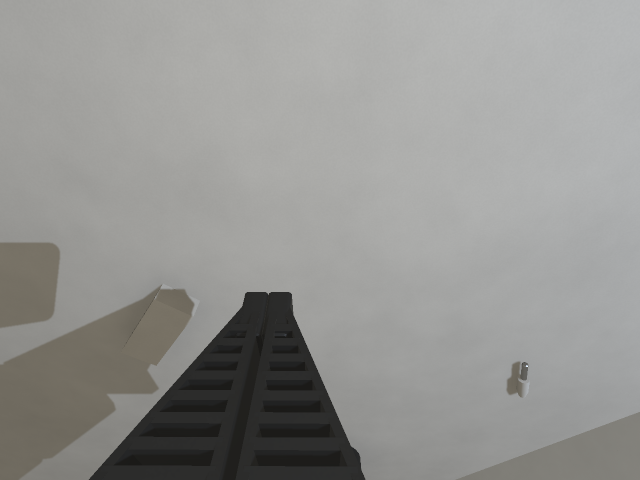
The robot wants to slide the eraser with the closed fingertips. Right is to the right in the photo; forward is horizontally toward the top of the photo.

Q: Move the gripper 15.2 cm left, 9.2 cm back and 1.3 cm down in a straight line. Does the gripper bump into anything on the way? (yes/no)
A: no
